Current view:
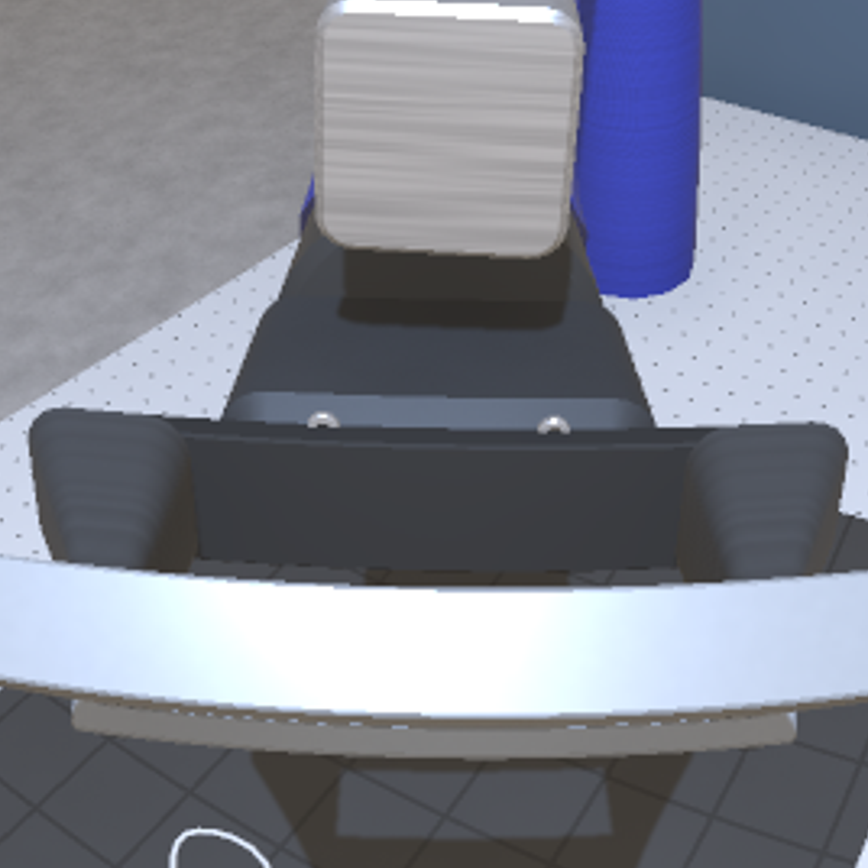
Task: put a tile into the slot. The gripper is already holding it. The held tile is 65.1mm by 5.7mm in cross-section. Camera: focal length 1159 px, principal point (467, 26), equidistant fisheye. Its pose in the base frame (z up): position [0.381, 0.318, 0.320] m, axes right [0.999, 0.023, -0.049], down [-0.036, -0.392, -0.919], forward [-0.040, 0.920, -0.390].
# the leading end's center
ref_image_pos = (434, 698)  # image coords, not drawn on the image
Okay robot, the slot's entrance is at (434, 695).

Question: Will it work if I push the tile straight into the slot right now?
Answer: Yes. It's lined up and straight, so push it straight in.

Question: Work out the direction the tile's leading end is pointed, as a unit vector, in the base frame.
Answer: [-0.08, 0.53, -0.85]

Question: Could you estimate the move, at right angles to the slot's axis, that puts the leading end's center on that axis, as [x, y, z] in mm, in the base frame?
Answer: [0.0, 0.3, 0.2]

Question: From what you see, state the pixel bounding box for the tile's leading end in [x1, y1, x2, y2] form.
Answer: [94, 646, 775, 714]

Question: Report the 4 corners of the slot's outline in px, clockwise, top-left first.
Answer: (106, 642), (764, 654), (767, 715), (101, 703)

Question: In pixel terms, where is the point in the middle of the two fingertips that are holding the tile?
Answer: (434, 660)

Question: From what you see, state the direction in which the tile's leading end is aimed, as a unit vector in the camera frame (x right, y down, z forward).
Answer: [-0.03, 0.57, 0.82]

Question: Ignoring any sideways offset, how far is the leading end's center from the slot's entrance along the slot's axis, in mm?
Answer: Unclear from nearly end-on: probably 0 to 10 mm. A side view would settle it.

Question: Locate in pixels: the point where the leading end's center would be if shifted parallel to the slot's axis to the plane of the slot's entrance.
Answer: (434, 699)

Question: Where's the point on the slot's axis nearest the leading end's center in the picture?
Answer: (434, 694)

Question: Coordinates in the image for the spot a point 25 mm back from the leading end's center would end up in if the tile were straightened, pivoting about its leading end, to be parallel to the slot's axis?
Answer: (435, 688)
